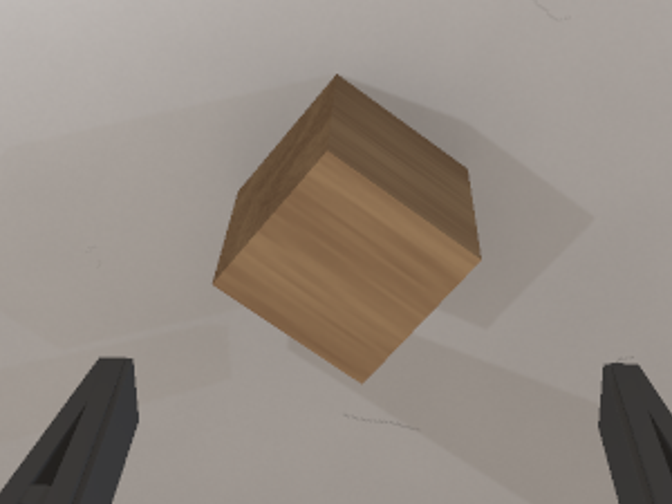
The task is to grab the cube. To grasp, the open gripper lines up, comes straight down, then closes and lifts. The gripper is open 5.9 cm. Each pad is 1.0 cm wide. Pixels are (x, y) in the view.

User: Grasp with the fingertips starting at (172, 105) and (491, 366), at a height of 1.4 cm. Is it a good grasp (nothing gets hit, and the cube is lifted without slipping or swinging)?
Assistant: Yes
